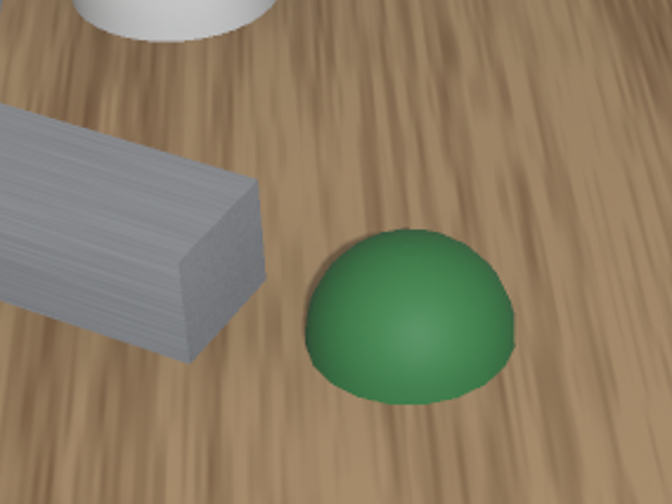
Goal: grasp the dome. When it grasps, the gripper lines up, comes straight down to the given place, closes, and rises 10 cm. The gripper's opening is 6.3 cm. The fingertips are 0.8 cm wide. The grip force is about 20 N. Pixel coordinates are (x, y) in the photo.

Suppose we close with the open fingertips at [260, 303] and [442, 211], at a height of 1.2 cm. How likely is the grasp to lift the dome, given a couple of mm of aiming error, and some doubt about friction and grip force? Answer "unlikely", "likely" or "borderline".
unlikely
